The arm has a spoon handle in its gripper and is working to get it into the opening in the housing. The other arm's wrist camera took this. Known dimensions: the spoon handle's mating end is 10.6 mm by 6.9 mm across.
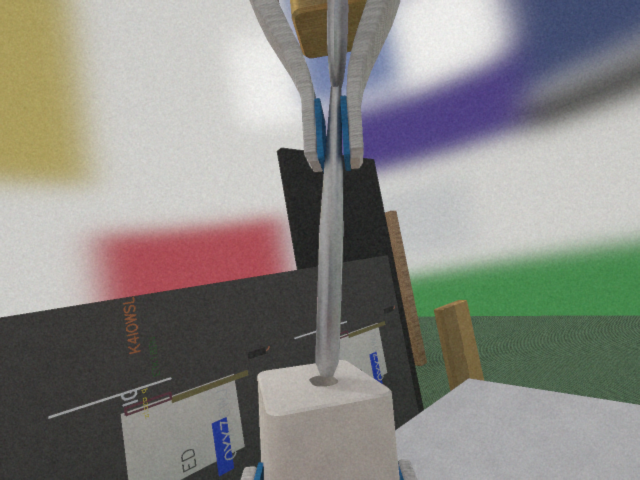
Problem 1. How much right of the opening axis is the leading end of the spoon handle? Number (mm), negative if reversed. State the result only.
1.3
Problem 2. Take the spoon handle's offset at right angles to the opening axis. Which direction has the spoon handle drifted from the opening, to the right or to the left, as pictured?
It has drifted to the right.
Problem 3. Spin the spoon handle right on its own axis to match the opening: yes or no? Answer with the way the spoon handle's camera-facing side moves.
Yes
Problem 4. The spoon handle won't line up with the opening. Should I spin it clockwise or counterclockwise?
Spin it 21° counterclockwise.
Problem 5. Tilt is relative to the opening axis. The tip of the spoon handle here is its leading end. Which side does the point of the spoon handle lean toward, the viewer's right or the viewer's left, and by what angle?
The viewer's left, 6°
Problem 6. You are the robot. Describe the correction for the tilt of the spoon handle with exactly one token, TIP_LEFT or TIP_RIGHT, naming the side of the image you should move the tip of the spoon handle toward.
TIP_RIGHT
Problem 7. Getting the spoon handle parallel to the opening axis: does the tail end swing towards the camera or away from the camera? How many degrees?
7 degrees away
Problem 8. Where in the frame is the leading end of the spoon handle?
(327, 372)
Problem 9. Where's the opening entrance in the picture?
(323, 380)
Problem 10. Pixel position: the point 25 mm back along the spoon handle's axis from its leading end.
(329, 289)
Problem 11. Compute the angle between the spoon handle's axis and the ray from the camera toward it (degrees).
68
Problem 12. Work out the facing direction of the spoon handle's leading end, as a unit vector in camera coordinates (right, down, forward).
[-0.03, 1.00, 0.00]
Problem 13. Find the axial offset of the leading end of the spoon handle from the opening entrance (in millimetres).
2.6
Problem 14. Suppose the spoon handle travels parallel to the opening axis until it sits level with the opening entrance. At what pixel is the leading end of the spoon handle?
(327, 381)
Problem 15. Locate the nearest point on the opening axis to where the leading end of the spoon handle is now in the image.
(322, 371)
